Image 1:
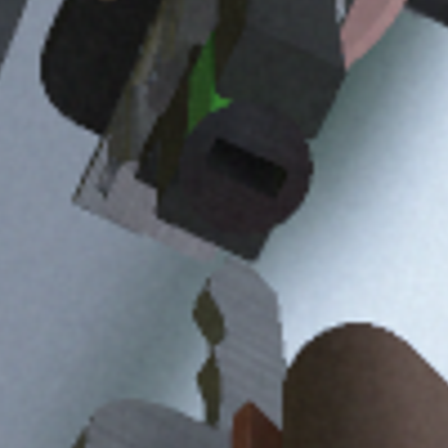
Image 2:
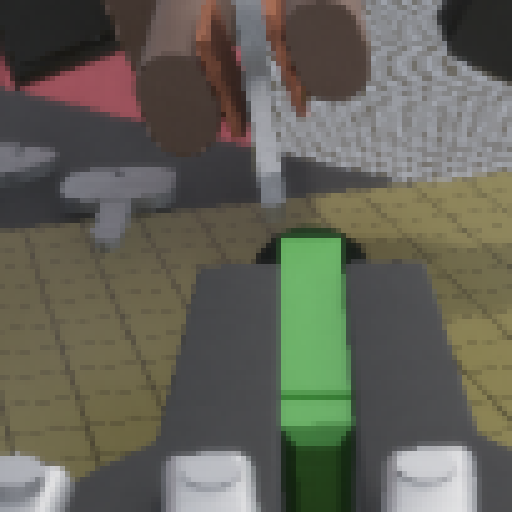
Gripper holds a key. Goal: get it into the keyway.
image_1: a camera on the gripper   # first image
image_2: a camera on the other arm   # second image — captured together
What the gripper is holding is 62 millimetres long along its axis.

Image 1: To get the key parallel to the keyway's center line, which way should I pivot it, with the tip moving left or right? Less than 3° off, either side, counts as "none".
none
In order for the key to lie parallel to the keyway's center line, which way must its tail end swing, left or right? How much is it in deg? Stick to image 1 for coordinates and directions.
1.4° left
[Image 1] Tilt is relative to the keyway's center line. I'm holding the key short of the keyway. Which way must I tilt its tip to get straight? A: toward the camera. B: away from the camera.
B
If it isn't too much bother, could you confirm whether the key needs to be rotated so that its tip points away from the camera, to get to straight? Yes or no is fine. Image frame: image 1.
Yes
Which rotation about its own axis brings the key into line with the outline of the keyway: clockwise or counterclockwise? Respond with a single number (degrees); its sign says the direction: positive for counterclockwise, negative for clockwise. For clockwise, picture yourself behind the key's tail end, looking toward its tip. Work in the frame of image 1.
+5.0
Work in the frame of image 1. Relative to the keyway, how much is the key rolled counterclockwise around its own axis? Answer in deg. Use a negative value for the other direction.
-5.0
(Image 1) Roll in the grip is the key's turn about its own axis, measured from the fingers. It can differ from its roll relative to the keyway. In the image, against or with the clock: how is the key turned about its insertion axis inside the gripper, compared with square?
against the clock
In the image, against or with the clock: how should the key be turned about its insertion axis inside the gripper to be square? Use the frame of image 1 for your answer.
with the clock
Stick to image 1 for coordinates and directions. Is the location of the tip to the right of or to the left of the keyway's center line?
left
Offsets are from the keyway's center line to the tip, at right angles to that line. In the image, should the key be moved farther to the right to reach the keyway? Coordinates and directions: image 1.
Yes
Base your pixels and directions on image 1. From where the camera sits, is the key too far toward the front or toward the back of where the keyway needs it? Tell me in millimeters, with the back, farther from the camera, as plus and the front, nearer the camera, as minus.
+3.7 mm
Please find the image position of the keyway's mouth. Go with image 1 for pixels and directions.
[246, 167]
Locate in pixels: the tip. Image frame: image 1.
[232, 272]
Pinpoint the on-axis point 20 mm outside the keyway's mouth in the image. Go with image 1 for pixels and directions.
[248, 233]
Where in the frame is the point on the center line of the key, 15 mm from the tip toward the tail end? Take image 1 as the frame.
[238, 351]
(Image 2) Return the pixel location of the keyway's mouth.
[311, 284]
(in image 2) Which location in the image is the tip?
[274, 213]
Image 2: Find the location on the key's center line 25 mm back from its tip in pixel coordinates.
[263, 128]
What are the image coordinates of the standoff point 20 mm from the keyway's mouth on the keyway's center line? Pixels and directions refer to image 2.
[309, 212]
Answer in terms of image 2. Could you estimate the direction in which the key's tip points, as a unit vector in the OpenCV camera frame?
[0.10, 0.33, -0.94]
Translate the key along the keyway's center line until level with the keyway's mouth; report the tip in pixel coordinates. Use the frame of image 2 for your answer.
[273, 282]
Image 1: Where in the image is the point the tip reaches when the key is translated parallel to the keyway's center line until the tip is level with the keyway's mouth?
[231, 205]
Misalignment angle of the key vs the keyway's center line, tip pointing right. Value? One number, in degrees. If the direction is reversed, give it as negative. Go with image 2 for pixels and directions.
+3.7
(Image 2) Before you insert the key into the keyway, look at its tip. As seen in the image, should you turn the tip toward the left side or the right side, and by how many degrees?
The left side, 3.7 degrees
